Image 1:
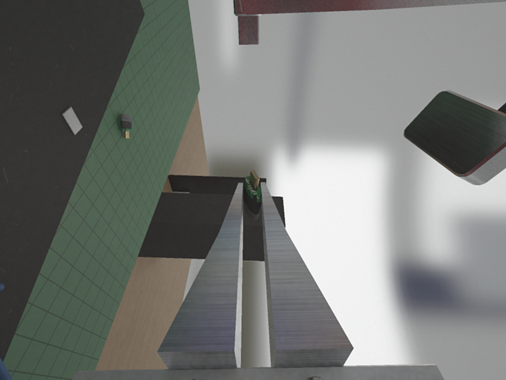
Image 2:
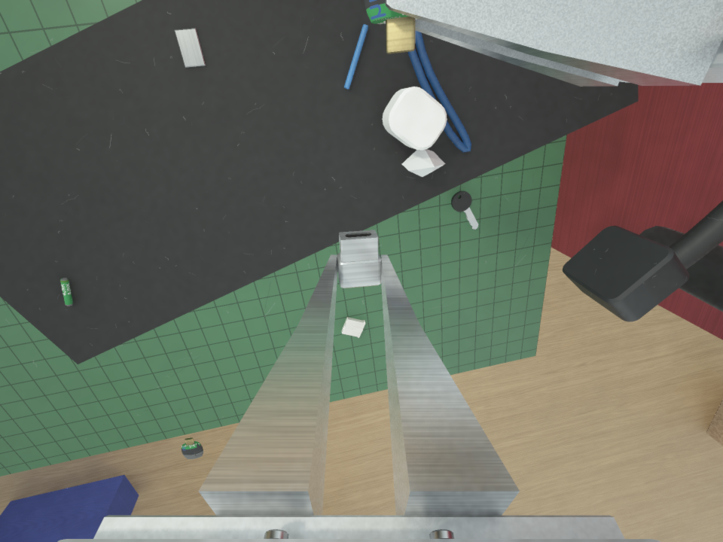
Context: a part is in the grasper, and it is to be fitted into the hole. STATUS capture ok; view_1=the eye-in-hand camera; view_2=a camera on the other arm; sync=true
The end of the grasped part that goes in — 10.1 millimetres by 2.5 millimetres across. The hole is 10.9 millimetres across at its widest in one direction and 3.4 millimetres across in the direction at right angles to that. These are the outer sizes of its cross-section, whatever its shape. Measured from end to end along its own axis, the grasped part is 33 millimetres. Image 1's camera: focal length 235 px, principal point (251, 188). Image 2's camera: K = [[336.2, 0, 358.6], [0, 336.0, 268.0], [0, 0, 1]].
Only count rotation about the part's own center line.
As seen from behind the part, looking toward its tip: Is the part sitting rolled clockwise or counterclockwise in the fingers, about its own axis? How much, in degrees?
Clockwise, 21°
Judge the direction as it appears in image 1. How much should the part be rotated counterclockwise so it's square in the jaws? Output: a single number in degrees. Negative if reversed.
-21
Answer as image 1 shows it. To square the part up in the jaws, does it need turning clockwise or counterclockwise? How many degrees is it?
Clockwise, 21°
